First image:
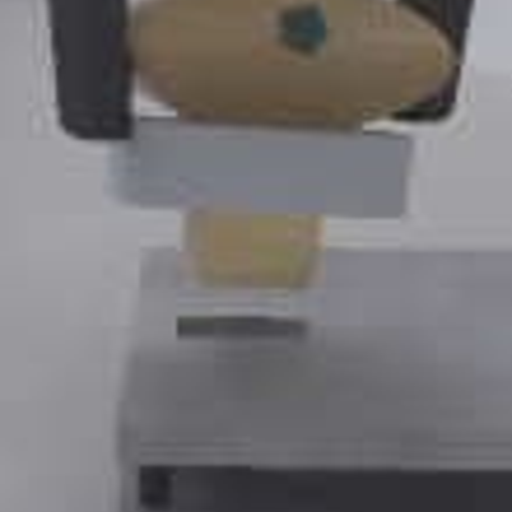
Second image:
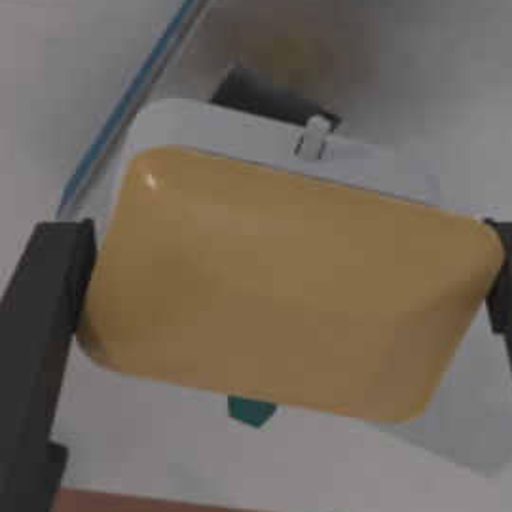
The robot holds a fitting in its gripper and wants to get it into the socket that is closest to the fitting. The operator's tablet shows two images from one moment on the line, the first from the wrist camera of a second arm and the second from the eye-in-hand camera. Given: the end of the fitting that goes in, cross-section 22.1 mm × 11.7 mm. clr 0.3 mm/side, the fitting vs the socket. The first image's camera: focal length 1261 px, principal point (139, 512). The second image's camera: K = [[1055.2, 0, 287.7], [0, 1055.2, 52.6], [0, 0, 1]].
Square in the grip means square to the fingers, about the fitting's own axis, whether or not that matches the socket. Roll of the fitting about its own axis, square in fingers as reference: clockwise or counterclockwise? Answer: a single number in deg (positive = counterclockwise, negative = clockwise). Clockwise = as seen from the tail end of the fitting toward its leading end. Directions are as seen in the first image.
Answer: -19

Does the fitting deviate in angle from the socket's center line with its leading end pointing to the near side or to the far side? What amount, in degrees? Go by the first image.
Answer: near side, 4°

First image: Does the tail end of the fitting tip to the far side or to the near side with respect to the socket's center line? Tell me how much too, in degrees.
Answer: far side, 4°

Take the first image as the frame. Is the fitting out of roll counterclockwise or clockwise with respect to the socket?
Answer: counterclockwise

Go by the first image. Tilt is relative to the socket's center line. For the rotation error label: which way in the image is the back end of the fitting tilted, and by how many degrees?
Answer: Right, 3°

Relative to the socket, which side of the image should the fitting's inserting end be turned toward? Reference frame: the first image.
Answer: Right

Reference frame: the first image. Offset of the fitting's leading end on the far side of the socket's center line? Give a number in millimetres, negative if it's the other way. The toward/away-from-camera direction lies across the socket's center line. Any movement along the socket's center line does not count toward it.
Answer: -0.1
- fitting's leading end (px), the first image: (246, 283)
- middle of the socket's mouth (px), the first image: (244, 327)
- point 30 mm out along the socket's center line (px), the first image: (250, 158)
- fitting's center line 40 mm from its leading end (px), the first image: (268, 48)
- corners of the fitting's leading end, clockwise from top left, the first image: (189, 276), (287, 280), (303, 290), (202, 286)
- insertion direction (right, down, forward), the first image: [0.00, 0.92, 0.39]
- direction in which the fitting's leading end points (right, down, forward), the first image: [-0.07, 0.94, 0.34]
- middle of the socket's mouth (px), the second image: (272, 119)
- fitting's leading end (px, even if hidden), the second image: (271, 144)
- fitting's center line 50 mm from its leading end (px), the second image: (295, 345)
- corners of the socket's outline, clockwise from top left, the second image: (234, 66), (343, 122), (307, 170), (201, 116)
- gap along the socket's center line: 8.1 mm
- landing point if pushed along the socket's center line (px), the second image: (271, 120)
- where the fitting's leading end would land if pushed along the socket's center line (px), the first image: (244, 327)
